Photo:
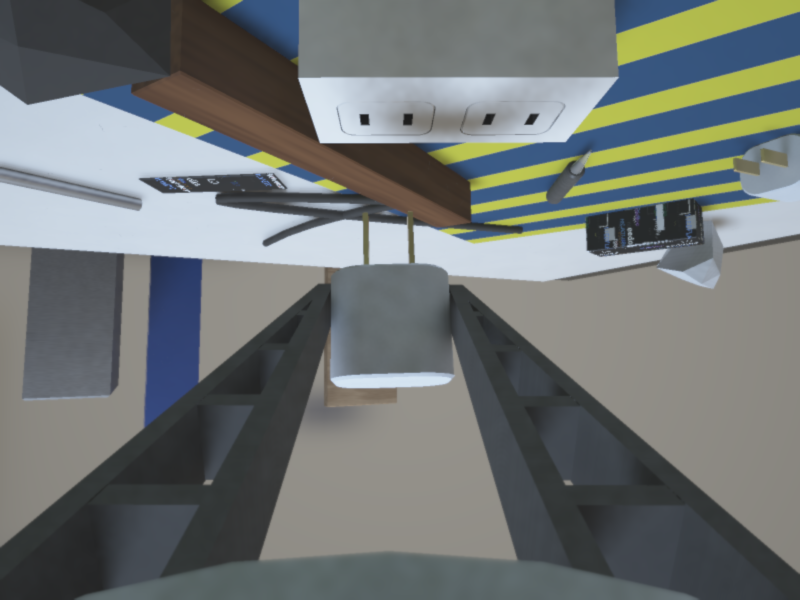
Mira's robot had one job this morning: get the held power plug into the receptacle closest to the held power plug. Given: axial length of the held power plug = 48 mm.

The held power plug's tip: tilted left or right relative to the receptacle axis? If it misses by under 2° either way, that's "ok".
ok

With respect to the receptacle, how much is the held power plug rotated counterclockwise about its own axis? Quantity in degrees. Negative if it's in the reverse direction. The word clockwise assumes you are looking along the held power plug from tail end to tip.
0

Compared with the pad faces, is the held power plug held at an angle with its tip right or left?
Left

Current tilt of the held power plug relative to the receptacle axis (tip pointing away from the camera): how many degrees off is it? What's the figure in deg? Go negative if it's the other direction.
9

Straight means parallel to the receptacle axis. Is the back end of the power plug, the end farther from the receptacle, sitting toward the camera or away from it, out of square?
Toward the camera

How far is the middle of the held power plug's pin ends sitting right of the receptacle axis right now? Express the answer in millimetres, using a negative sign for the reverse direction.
0.2

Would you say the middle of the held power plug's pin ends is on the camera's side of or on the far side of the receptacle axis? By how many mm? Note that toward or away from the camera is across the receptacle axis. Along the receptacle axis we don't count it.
Far side, 0.6 mm

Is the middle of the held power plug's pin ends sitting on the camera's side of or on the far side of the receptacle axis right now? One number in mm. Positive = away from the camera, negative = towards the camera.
0.6
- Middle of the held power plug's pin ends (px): x=387, y=215
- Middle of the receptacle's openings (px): x=386, y=119
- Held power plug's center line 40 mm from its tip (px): x=391, y=353
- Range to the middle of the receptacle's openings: 16.1 cm
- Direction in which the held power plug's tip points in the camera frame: [-0.03, -0.96, 0.26]
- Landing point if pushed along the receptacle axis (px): x=387, y=120
